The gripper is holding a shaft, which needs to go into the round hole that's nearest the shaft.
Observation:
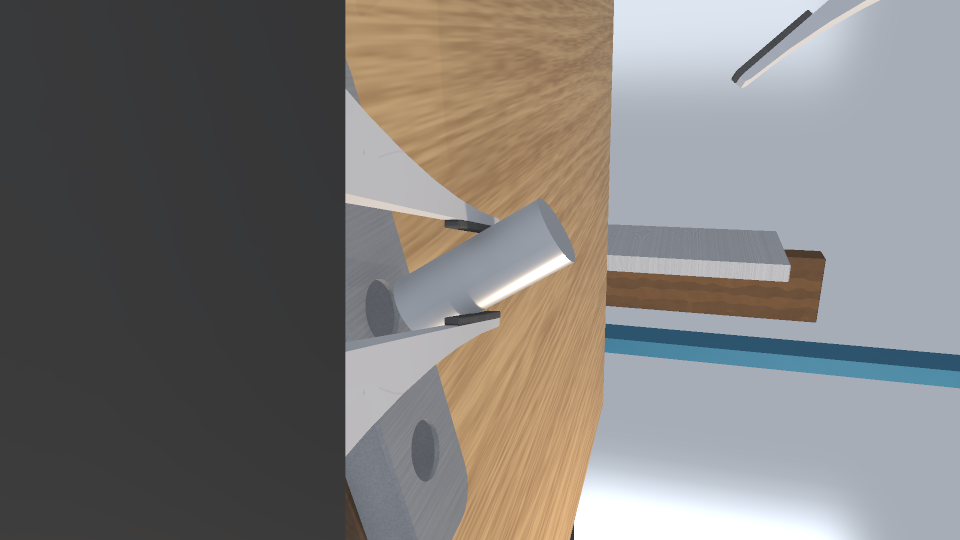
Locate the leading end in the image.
[414, 308]

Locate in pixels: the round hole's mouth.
[383, 310]

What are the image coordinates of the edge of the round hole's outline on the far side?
[398, 308]

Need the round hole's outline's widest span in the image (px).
64 px

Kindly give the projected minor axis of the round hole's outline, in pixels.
33 px

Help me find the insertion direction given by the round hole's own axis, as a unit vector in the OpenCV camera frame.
[-0.92, 0.14, 0.36]

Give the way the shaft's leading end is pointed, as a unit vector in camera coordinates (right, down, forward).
[-0.83, 0.46, 0.33]

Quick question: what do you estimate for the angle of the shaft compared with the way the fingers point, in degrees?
89.6°

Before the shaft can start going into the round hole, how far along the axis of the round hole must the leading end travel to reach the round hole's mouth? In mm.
12 mm

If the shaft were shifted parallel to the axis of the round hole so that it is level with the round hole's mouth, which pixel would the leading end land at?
[377, 313]

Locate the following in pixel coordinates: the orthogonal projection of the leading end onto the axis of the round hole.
[420, 305]

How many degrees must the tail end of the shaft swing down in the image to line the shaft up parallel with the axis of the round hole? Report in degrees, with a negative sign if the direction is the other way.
19.4

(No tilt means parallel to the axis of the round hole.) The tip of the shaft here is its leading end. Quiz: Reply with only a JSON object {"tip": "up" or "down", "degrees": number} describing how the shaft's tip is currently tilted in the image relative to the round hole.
{"tip": "down", "degrees": 19.4}

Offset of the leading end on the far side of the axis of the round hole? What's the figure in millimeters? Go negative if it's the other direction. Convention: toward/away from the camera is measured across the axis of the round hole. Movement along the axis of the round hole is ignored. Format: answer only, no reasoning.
-3

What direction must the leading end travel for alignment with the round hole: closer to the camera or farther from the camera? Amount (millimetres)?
Farther, 3 mm
